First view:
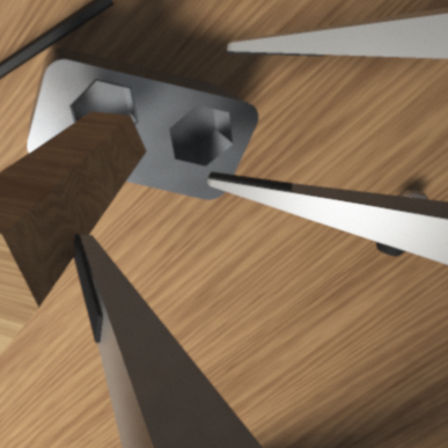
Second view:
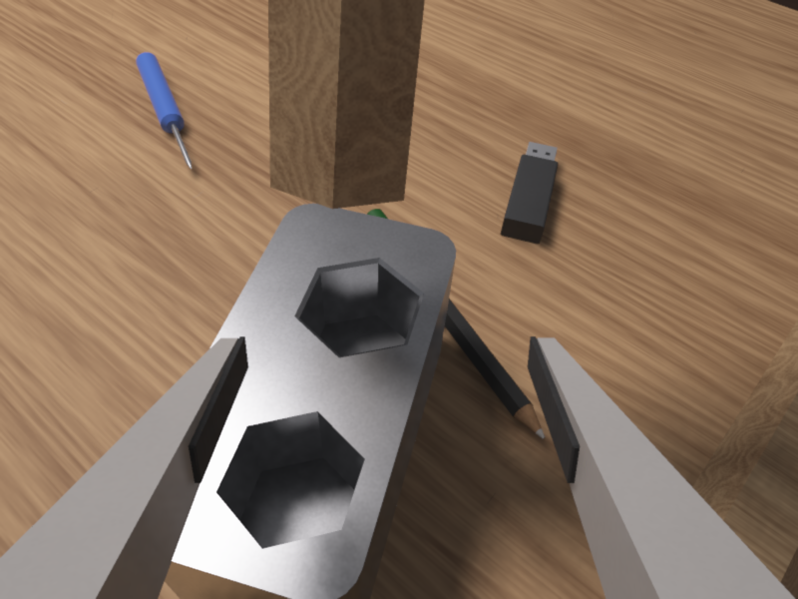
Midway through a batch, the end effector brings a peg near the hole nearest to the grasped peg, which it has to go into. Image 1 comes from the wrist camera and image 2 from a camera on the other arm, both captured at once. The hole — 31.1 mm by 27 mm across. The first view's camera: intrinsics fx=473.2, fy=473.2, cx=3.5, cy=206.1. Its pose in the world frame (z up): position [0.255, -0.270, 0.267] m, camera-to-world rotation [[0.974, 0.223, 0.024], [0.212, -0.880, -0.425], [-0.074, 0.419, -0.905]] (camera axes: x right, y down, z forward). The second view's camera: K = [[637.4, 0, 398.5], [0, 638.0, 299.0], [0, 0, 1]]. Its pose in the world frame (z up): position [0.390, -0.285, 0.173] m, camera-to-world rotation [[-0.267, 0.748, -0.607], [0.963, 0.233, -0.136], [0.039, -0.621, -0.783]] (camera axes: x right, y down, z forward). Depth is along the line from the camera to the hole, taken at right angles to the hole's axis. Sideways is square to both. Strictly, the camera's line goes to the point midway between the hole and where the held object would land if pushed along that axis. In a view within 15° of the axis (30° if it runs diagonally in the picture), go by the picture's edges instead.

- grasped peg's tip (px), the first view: (107, 146)
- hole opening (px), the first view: (104, 113)
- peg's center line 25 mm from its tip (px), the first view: (90, 163)
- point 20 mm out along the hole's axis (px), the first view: (109, 125)
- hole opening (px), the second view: (360, 304)
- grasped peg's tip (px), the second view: (341, 180)
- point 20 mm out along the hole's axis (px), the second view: (359, 250)
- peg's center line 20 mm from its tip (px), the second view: (346, 81)
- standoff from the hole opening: 37.9 mm
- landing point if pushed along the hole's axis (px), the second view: (346, 294)
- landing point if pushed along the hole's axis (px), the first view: (97, 121)
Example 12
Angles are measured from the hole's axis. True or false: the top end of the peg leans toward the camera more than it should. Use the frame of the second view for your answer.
False
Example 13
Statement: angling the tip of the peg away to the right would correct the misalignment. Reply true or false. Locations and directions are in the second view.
true
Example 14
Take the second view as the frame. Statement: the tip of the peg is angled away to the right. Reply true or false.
false
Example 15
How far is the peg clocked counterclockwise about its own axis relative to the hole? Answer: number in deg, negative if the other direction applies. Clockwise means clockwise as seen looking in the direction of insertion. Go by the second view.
12.3
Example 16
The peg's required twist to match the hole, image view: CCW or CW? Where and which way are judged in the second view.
CW
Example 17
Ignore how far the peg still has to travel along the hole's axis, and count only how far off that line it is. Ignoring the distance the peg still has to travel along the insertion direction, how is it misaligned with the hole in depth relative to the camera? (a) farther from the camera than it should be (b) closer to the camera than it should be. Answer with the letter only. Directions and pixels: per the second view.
a
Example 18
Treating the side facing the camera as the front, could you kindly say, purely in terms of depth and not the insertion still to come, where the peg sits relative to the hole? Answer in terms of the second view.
Behind it
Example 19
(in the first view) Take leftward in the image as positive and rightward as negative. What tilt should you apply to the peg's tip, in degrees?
17.4°
